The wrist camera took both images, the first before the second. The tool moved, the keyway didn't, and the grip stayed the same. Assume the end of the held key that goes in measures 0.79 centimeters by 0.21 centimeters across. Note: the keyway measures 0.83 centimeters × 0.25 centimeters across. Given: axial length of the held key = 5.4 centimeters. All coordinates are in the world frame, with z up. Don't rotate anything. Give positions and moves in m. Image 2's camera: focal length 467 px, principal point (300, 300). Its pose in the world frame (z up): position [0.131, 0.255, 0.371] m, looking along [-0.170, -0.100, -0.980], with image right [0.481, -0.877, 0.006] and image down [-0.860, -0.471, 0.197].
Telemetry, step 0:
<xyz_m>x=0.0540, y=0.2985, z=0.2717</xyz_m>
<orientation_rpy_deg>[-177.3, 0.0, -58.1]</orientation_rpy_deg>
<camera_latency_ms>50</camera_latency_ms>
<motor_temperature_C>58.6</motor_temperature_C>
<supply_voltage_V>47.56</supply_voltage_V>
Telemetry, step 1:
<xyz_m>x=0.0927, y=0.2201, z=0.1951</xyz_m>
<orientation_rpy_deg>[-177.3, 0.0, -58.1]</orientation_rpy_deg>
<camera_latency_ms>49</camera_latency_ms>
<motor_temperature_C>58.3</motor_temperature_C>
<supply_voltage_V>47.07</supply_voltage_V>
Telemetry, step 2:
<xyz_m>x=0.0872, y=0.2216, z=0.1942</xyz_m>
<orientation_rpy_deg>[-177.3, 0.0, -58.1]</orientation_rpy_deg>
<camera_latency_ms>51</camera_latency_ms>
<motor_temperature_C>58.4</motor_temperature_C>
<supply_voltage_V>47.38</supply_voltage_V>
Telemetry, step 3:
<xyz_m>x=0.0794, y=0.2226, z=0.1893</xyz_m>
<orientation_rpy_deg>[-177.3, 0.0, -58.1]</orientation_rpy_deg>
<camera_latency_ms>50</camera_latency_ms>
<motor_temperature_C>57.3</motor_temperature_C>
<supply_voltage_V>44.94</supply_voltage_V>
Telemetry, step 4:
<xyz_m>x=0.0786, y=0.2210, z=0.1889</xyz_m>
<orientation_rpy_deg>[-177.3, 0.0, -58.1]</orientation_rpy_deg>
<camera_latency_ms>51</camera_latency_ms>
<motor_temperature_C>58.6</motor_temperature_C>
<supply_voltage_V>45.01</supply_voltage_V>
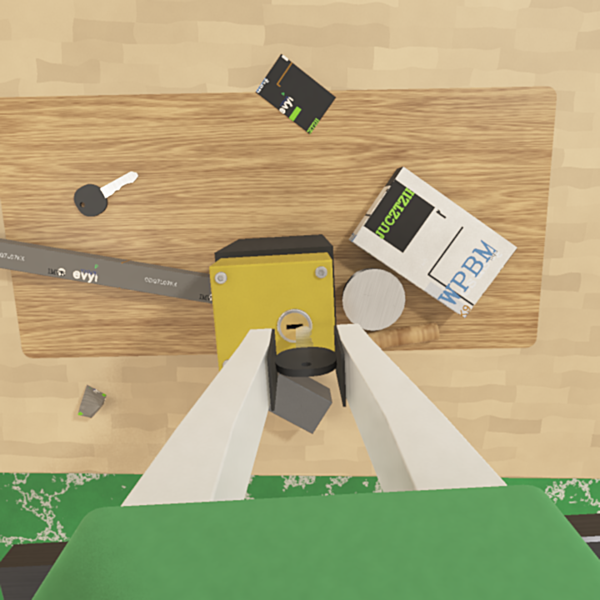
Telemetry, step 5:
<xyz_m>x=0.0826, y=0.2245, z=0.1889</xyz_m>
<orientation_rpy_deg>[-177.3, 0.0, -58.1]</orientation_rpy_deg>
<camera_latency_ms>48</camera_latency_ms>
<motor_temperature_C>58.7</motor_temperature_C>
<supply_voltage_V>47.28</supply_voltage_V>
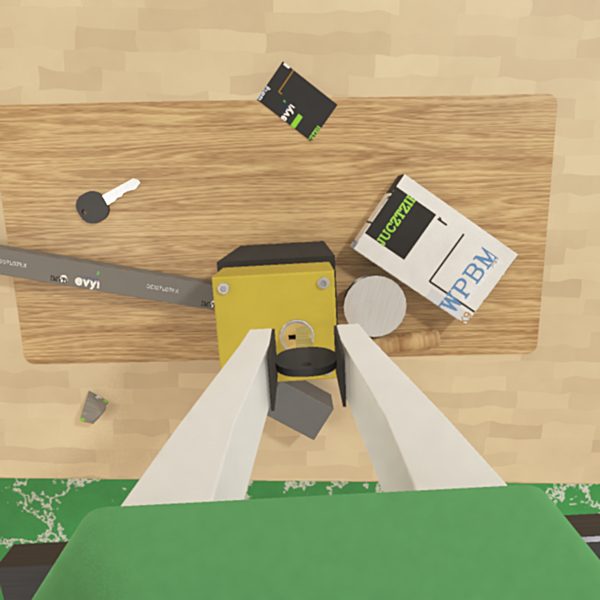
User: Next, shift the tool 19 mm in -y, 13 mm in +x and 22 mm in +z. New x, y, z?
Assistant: x=0.0956, y=0.2055, z=0.2109
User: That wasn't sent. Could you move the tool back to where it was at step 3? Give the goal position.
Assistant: x=0.0794, y=0.2226, z=0.1893
